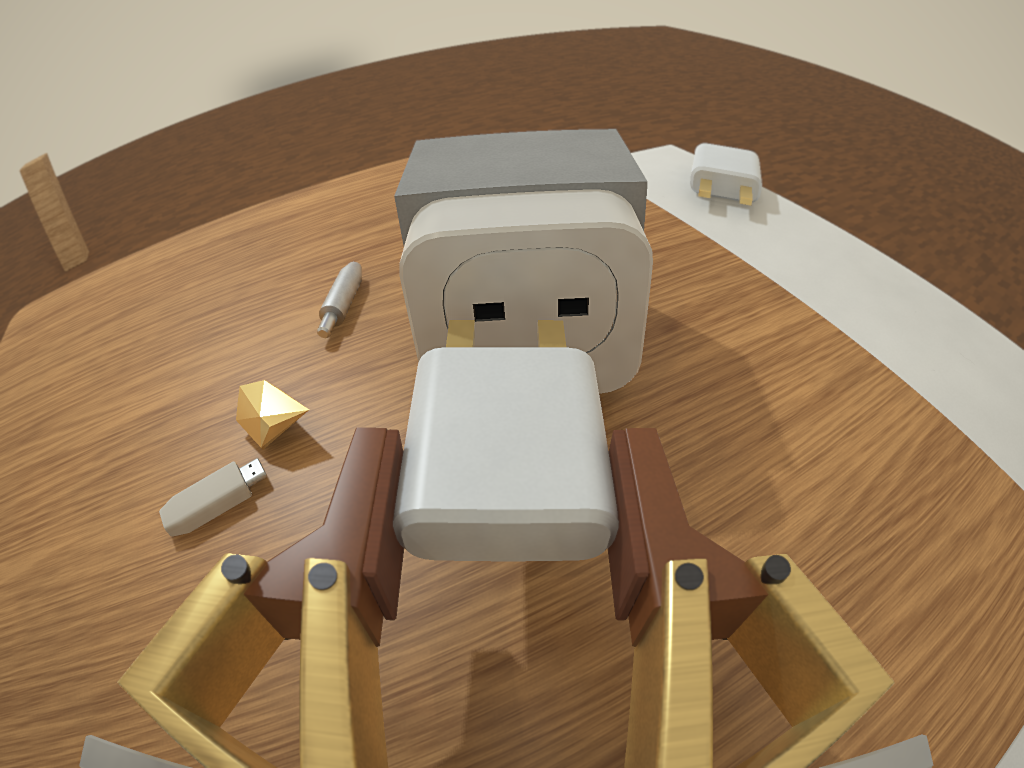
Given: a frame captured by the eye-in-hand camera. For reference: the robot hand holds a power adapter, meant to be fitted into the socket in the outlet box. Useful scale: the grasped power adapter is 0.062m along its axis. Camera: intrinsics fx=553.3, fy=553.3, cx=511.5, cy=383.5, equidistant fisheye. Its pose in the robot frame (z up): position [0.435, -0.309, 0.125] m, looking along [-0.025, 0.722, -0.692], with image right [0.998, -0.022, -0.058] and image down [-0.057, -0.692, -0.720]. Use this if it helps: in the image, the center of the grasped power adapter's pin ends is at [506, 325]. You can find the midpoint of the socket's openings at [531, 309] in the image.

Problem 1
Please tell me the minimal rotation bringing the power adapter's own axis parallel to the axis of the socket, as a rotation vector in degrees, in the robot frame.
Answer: [0, 0, 1]
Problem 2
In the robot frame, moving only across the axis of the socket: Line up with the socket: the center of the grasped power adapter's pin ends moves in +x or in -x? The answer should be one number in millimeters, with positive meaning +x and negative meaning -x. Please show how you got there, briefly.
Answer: Move right ≈ 6.6 mm, along [1.00, 0.00, -0.01]
Move away from the camera ≈ 0.3 mm, along [-0.01, 0.00, -1.00]
x: 6.6 × 1.0 + 0.3 × -0.01 = 6.6 mm
Answer: +6.6
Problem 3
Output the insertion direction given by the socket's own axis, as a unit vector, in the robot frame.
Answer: [0.00, 1.00, 0.00]
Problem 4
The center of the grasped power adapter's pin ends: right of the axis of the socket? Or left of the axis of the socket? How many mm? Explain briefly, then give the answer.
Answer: Tip at [506, 325], socket at [531, 309]
Gap along the axis ≈ 6.5 mm
Pushed straight in, it lands at [505, 309]
Its miss has a component of 25.4 px left
Scale that way ≈ 3.84 px/mm
Offset = 25.4 / 3.84 = 6.6 mm
Answer: 6.6 mm left
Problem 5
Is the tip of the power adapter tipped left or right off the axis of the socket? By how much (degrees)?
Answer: 1 degree right
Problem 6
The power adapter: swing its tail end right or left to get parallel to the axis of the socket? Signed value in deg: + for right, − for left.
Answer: +1
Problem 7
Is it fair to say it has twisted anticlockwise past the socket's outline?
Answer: No
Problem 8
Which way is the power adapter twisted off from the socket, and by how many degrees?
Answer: Clockwise, 4°
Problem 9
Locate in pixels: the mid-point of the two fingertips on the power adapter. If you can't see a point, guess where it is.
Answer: [505, 461]
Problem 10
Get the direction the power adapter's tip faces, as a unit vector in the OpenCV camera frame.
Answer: [-0.01, -0.69, 0.72]
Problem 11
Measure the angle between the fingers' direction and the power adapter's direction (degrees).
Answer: 0
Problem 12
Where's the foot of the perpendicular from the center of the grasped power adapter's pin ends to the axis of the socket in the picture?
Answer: [532, 324]
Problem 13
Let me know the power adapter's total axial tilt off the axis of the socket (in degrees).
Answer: 1
